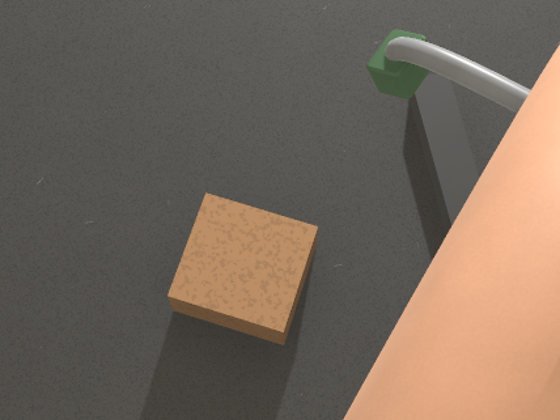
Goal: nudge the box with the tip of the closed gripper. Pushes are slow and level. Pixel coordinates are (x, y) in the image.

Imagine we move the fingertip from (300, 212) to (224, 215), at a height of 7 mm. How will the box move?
It slides, and turns counterclockwise by about 15° (seen from above).

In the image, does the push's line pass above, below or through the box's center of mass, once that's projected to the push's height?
Above it

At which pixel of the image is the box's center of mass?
(244, 269)

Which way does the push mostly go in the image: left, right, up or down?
left
